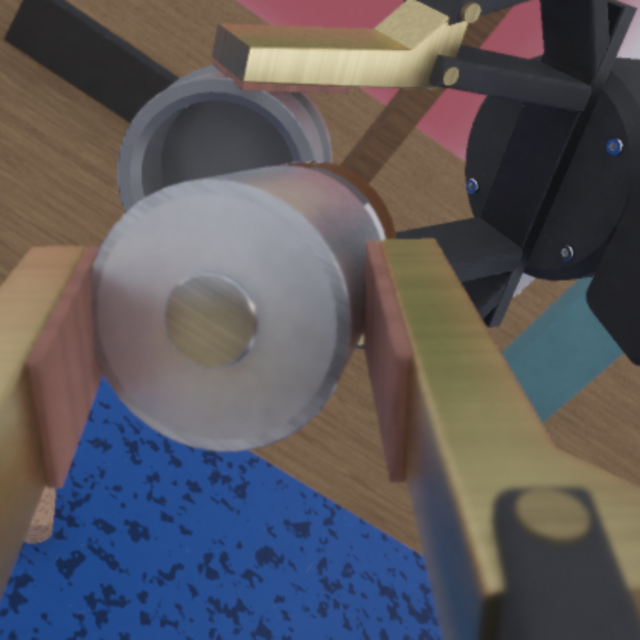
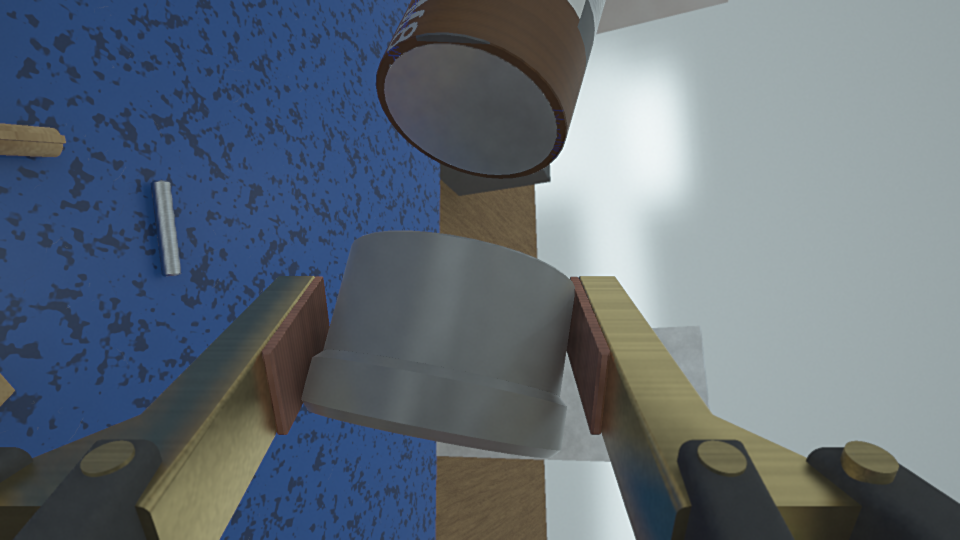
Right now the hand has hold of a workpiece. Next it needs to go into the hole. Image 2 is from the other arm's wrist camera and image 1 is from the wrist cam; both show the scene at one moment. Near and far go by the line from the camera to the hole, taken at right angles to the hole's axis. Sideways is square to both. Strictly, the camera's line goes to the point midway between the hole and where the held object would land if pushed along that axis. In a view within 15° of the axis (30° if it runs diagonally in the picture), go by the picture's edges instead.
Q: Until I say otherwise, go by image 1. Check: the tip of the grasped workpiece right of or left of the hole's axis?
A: right
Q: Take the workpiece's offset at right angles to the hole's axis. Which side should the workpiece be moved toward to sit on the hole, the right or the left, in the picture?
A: left
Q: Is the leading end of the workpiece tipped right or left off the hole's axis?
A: right
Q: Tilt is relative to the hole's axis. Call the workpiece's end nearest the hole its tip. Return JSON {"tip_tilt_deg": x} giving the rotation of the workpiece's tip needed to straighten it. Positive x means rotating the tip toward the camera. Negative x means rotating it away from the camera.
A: {"tip_tilt_deg": 3.7}
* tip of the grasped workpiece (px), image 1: (310, 246)
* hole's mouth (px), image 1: (216, 181)
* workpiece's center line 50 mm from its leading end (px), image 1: (238, 299)
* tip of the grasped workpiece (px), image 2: (468, 118)
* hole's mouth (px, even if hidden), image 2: (463, 272)
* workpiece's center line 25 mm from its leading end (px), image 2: (508, 17)
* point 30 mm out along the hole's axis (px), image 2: (490, 140)
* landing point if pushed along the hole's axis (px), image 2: (444, 230)
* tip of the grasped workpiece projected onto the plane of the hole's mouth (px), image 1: (317, 220)
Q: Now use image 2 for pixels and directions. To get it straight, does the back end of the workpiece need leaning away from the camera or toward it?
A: Toward the camera
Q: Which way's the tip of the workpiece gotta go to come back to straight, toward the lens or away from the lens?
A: Away
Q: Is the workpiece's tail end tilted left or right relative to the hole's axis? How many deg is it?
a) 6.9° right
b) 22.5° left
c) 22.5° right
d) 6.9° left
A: a
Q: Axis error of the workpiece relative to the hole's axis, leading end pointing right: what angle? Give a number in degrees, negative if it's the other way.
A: -6.9
